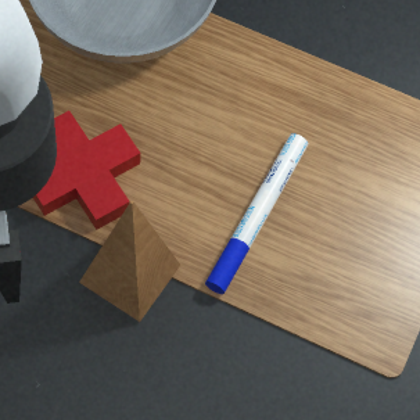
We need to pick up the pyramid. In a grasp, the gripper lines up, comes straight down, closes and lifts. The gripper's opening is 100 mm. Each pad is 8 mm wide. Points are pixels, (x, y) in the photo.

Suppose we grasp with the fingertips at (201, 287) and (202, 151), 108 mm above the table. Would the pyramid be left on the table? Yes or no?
Yes
